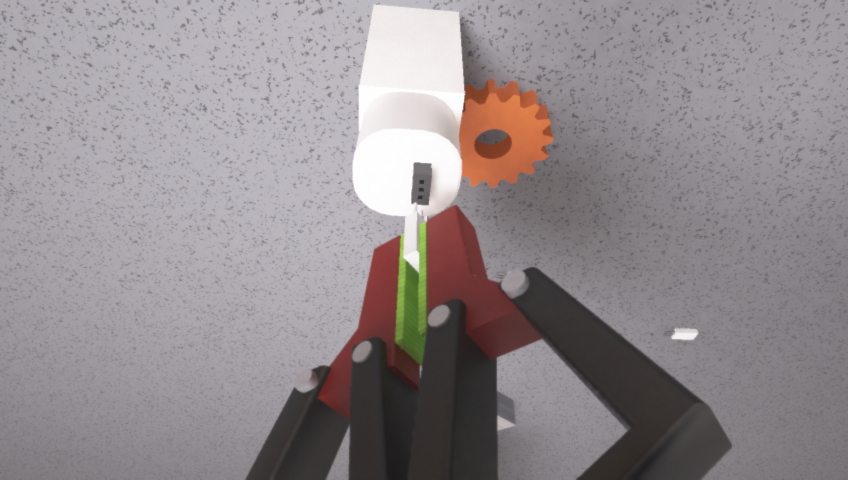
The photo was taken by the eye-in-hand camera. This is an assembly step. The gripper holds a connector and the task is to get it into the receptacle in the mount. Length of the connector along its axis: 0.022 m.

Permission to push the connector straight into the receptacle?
No. Roll the connector 39° clockwise, as seen from its tail end. Then slide it straight in.
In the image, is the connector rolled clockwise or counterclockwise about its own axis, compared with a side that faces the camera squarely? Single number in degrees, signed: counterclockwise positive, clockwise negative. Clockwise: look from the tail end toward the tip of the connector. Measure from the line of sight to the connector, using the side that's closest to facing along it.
35
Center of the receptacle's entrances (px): (421, 190)
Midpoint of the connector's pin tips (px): (421, 210)
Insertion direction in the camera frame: [0.00, -0.62, 0.78]
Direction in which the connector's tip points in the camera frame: [0.00, -0.62, 0.78]
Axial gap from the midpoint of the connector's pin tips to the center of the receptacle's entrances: 9.8 mm
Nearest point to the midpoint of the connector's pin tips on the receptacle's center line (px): (421, 210)
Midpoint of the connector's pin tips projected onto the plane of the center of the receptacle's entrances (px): (421, 190)
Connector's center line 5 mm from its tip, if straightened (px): (420, 221)
